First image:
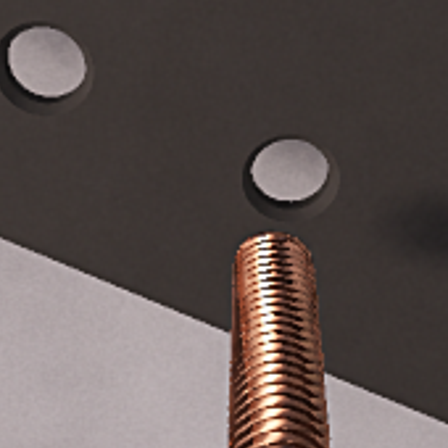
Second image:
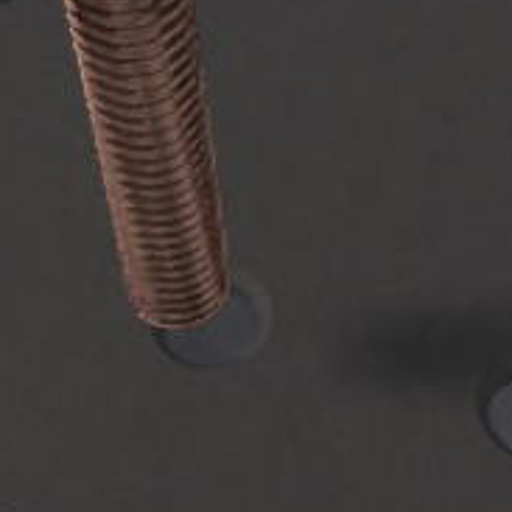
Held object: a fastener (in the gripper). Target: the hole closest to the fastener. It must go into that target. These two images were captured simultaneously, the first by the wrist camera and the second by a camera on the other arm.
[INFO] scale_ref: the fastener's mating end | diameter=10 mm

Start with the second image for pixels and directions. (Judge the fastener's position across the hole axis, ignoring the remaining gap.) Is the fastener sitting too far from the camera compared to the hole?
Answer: No

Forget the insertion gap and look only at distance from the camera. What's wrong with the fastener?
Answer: Too close to the camera.

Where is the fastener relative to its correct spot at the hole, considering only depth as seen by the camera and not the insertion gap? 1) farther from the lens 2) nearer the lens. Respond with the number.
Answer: 2

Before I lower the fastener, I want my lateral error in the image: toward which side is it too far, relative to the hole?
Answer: The left.
